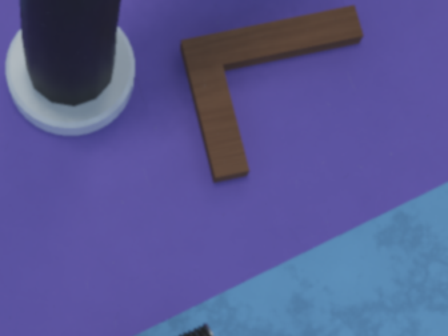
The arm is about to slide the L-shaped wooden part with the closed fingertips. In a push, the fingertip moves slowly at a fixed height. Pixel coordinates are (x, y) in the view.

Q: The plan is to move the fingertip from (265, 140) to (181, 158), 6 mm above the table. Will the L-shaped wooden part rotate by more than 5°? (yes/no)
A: yes
